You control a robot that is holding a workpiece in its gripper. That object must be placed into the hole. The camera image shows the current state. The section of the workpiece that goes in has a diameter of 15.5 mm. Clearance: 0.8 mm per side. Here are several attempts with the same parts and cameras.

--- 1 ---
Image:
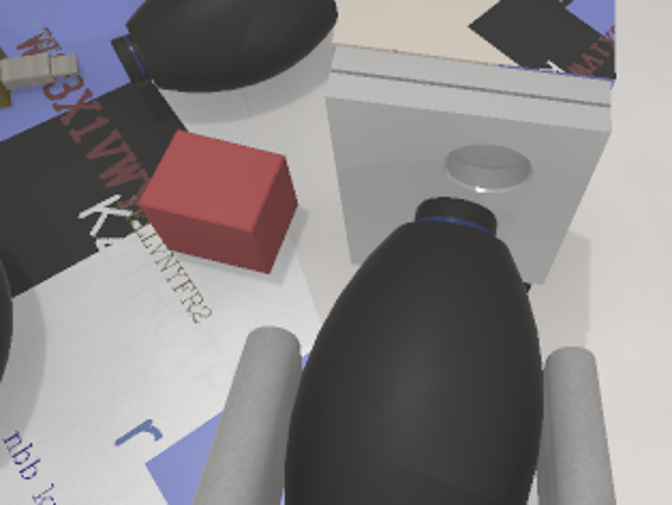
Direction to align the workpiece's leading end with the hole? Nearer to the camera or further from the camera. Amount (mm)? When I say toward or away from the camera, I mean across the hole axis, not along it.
1 mm further
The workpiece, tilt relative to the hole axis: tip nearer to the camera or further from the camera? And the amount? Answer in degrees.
5° nearer
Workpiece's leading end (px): (457, 214)
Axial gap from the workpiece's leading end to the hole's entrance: 11 mm

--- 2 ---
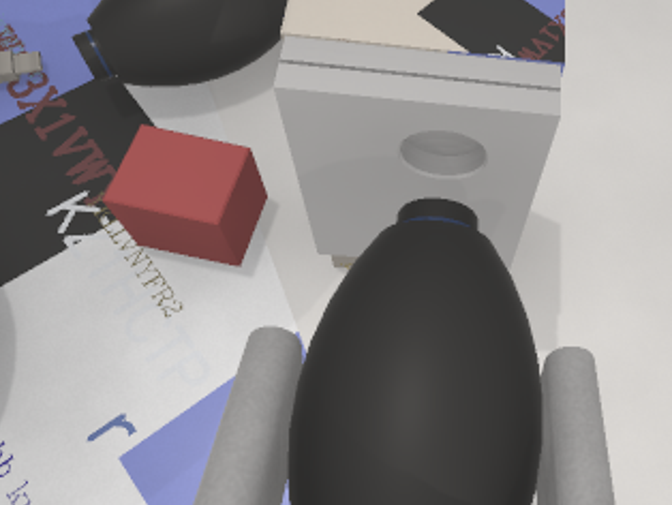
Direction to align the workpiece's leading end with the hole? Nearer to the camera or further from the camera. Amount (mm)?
0 mm
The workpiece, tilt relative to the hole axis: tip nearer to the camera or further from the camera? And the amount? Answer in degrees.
0°
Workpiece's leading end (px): (438, 216)
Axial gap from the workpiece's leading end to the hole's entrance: 13 mm

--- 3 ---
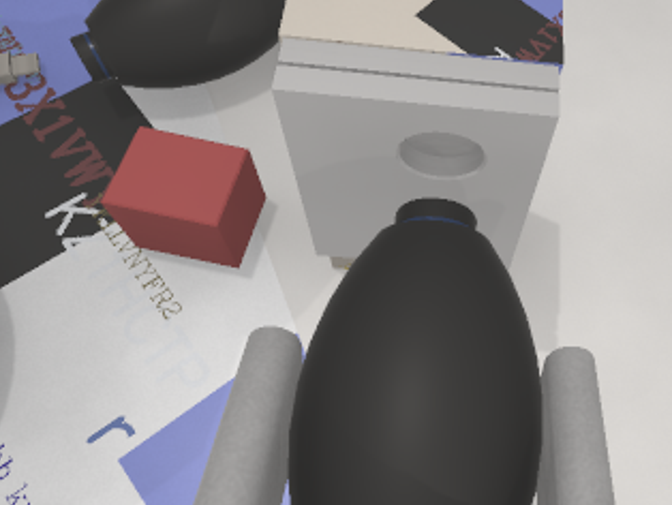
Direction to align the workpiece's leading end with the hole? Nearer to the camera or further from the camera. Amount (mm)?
0 mm
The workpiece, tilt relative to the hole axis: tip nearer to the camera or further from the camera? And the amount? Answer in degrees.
0°
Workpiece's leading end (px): (436, 216)
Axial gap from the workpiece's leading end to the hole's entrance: 13 mm

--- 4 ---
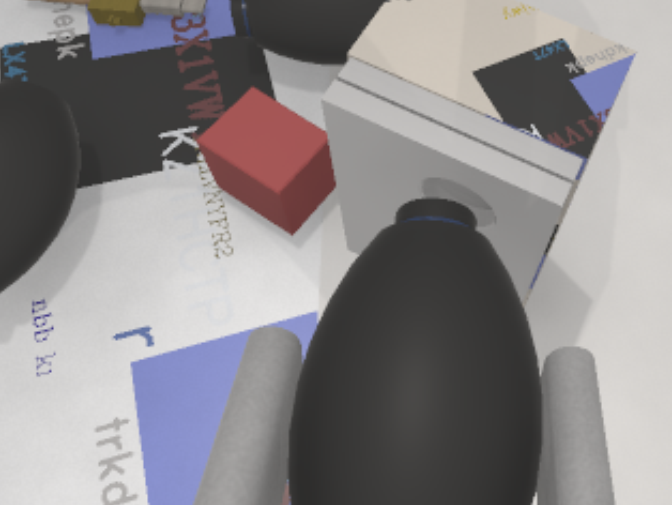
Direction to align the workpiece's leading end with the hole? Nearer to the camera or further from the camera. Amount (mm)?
11 mm further
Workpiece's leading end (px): (436, 216)
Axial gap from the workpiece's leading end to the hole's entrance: 10 mm

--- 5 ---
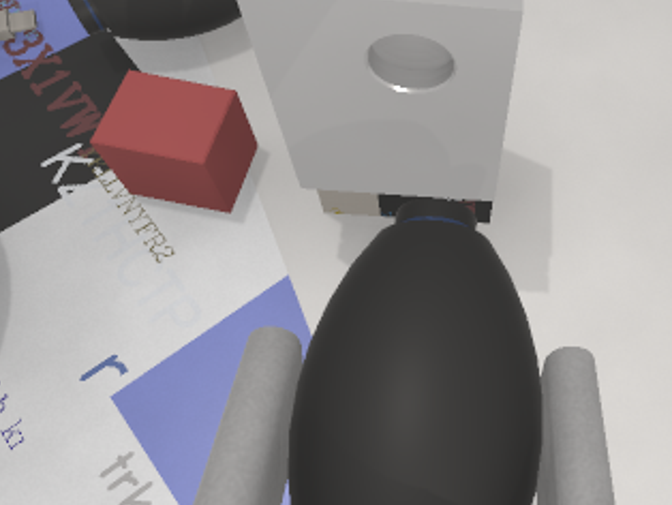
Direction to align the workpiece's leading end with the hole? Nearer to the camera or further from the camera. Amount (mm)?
8 mm nearer
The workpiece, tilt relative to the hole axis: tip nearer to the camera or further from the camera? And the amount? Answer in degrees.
0°
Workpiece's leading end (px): (436, 216)
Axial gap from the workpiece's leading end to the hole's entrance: 28 mm

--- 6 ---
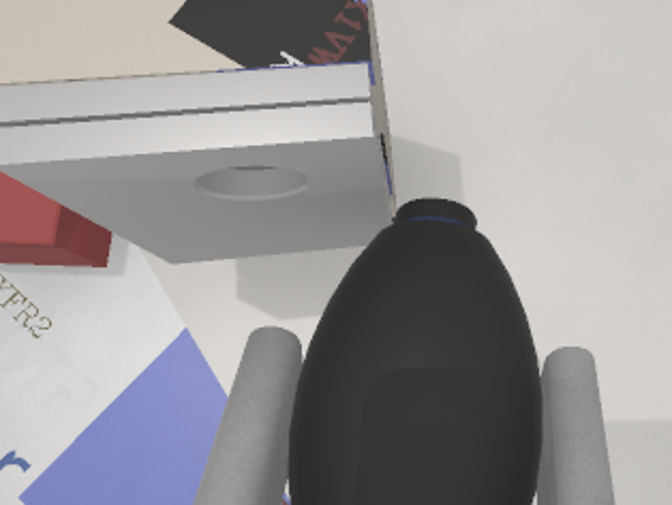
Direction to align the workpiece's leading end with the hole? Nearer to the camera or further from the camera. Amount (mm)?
15 mm nearer
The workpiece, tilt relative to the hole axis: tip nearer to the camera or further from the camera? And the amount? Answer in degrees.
12° further
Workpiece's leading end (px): (436, 216)
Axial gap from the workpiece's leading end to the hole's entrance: 4 mm

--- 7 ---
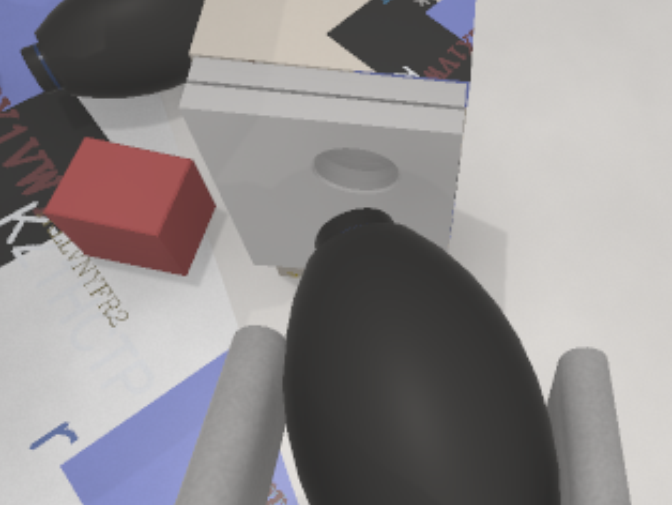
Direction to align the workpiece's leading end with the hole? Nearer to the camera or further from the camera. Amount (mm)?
2 mm further
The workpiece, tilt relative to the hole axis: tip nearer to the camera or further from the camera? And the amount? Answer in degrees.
12° further
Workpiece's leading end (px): (354, 232)
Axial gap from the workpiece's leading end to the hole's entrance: 14 mm

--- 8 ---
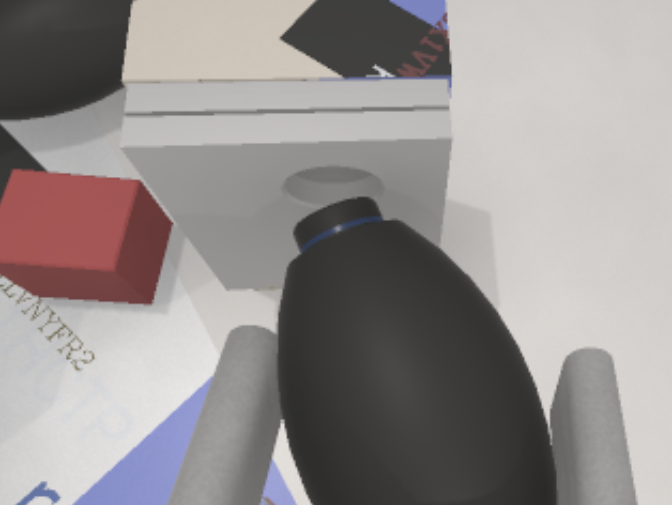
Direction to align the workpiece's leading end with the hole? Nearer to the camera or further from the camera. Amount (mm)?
0 mm
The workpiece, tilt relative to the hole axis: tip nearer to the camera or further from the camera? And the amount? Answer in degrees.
7° nearer
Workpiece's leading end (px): (334, 215)
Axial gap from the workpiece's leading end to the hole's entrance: 5 mm
